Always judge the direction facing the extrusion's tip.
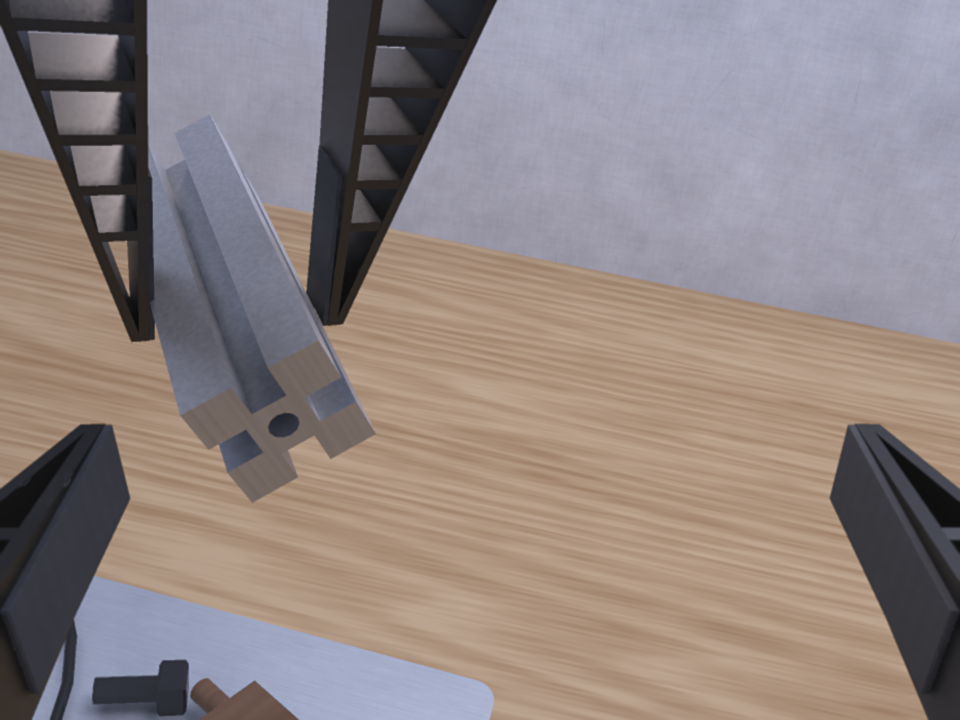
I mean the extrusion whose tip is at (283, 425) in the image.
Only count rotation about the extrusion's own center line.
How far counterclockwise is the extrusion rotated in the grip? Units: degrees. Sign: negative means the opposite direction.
30
